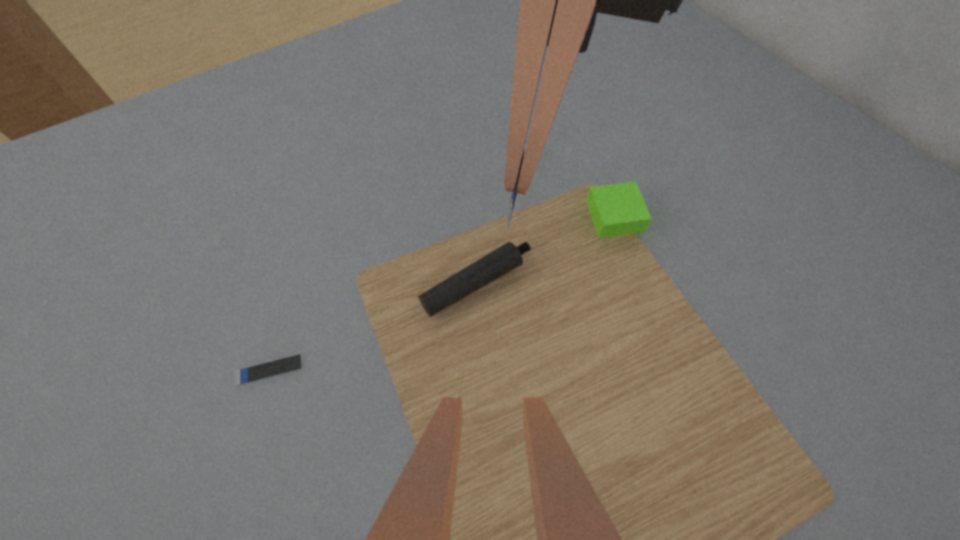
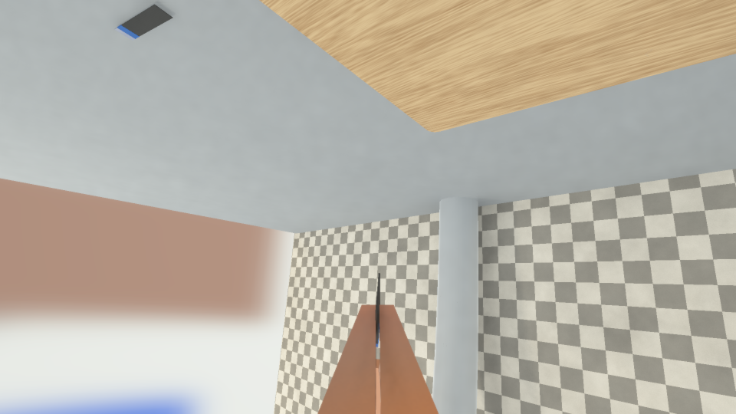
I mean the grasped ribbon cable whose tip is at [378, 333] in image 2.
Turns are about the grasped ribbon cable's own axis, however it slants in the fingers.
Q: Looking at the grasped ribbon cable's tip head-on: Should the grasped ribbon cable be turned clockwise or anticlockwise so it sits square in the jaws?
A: Clockwise
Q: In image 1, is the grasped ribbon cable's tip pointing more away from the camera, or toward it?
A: Toward
